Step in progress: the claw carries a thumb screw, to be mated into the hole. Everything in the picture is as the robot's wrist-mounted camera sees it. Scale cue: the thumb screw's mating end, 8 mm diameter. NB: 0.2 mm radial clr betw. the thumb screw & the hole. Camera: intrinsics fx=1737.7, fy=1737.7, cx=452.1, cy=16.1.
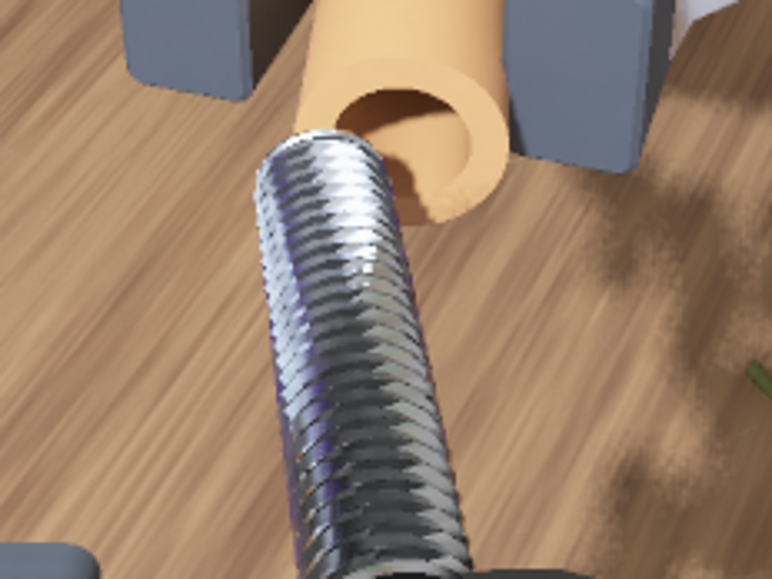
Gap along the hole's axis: 3.6 mm
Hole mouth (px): (401, 144)
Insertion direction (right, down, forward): [0.04, -0.55, 0.83]
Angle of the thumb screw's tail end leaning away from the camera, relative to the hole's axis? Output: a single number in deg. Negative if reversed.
-3
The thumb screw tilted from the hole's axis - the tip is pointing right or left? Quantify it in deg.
11° left
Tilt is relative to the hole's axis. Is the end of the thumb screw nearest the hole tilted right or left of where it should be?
left
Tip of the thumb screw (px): (321, 179)
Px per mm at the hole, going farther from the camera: 13.2
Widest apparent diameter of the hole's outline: 140 px
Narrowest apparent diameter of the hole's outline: 110 px
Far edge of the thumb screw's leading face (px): (315, 231)
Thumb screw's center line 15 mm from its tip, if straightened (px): (292, 364)
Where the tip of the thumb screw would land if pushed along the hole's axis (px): (327, 141)
